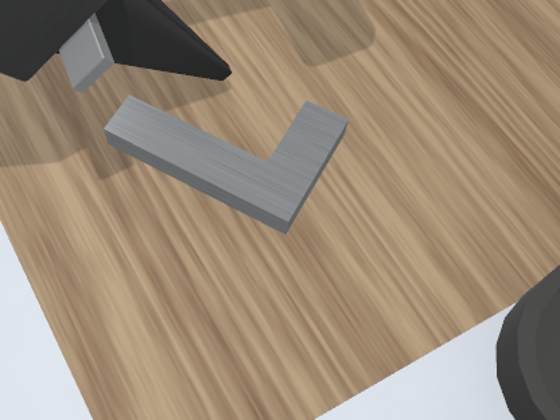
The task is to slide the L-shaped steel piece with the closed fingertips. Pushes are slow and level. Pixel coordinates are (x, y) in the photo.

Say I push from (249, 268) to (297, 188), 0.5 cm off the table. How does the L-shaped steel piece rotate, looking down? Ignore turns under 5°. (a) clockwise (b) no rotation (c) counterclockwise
c
